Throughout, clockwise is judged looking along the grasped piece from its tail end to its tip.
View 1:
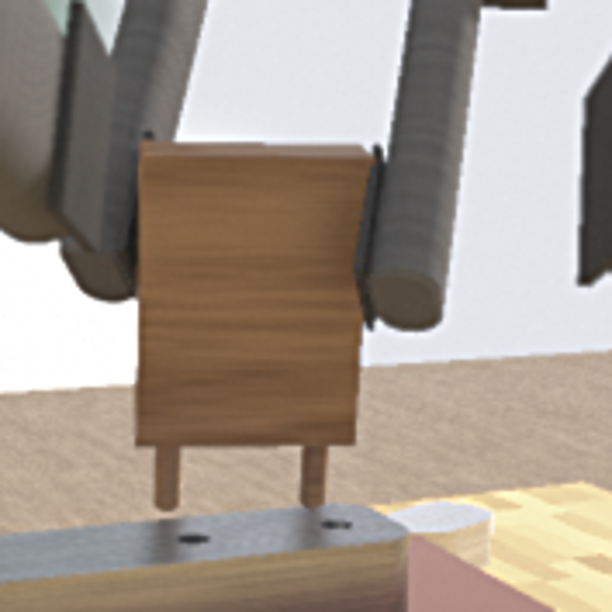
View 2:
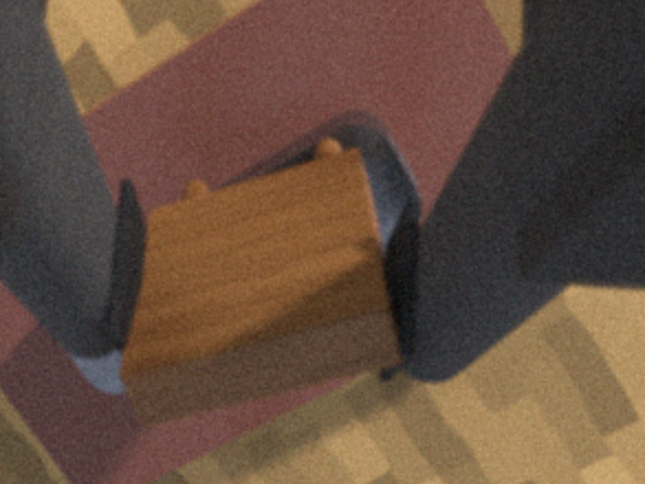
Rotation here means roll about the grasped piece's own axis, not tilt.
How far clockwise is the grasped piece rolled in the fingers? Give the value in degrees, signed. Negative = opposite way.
-21
